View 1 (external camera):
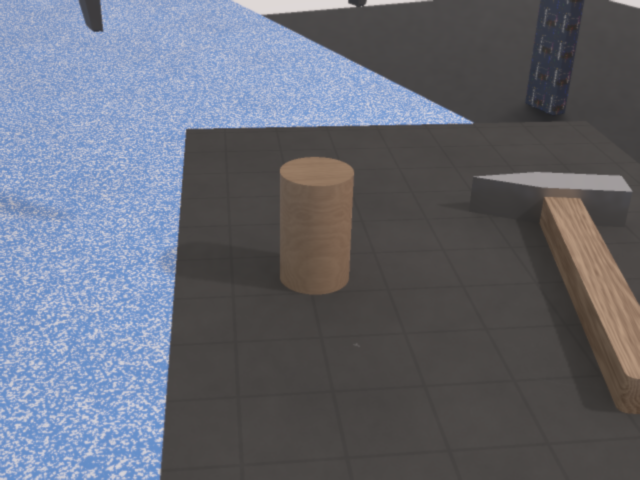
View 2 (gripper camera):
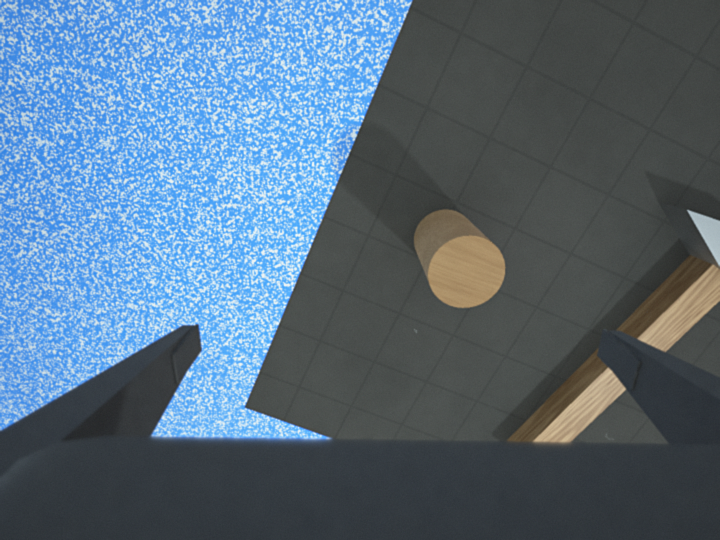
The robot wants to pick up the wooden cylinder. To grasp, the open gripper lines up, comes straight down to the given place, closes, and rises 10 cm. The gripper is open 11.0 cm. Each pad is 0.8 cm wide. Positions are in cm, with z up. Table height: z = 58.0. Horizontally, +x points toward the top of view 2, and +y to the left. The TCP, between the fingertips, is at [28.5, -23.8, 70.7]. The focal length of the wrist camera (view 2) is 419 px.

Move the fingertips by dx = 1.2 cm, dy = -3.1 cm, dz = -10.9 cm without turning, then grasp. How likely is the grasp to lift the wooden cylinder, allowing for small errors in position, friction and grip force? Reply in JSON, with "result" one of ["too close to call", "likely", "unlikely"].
{"result": "too close to call"}
